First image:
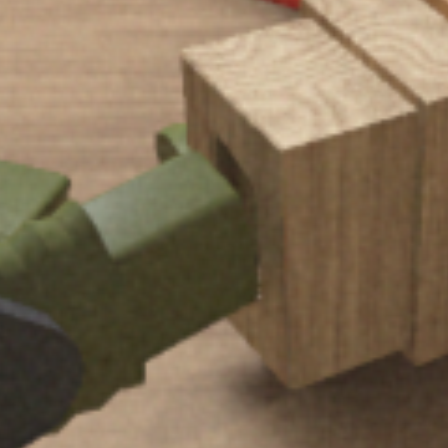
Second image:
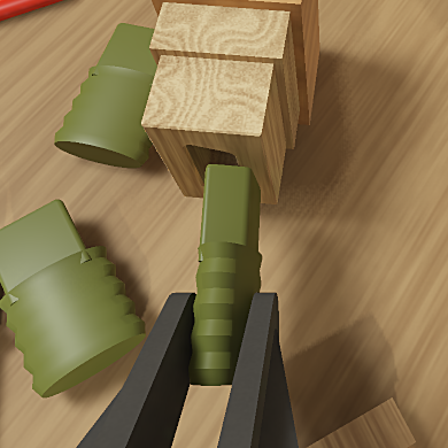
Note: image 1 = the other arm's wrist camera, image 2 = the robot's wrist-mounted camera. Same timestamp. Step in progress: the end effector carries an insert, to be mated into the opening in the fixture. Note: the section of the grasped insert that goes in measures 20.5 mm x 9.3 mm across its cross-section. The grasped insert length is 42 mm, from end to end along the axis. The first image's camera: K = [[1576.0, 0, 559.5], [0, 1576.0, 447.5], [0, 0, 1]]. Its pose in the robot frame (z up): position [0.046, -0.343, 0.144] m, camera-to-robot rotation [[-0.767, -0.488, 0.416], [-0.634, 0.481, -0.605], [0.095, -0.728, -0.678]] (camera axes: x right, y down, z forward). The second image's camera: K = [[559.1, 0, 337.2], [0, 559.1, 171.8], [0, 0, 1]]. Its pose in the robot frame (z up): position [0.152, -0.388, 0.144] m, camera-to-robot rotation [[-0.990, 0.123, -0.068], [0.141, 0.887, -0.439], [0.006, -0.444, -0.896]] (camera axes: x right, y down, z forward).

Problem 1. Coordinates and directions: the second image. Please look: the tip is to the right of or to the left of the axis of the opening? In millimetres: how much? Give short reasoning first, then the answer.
Tip at (236, 178), opening at (217, 170)
Gap along the axis ≈ 3.6 mm
Pushed straight in, it lands at (238, 164)
Its miss has a component of 20.1 px right
Scale that way ≈ 4.48 px/mm
Offset = 20.1 / 4.48 = 4.5 mm
Answer: Right, 4.5 mm
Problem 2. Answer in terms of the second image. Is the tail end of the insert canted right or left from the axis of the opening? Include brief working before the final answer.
Tip at (236, 178)
30 mm back along its center line: (227, 318)
If it were straight, that would be at (210, 315)
The difference has a component of 18.6 px right
At about 5.05 px/mm, that's 18.6 / 5.05 = 3.7 mm
Its tail end leans asin(3.7 / 30) = 7° that way, so its tip points left
Answer: Right
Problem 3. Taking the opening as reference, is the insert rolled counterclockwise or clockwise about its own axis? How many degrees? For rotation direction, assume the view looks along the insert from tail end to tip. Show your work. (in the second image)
Across its tip, its midline runs from (216, 178) to (256, 178)
Matched to the opening, that would run from (216, 178) to (256, 178)
So it's rolled about 0°
Answer: 0 deg
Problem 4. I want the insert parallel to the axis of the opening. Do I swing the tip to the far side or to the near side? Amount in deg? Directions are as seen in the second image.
Far side, 6 deg
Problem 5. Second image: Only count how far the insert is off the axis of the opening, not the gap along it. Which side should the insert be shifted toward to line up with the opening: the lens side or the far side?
the far side
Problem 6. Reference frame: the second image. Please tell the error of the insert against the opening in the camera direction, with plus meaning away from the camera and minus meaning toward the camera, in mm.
-5.2 mm
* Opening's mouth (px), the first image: (235, 226)
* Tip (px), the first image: (230, 231)
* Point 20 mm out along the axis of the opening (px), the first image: (82, 274)
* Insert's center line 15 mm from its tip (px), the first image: (121, 289)
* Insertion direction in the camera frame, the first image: [0.79, -0.36, 0.49]
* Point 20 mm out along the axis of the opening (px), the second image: (199, 253)
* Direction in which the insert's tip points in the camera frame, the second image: [0.00, -0.95, 0.32]
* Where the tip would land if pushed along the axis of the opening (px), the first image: (257, 222)
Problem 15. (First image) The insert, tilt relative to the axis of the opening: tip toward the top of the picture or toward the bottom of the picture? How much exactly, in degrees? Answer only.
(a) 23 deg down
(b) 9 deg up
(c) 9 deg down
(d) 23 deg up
b
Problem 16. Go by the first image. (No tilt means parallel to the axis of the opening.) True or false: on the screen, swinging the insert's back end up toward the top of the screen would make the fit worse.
False
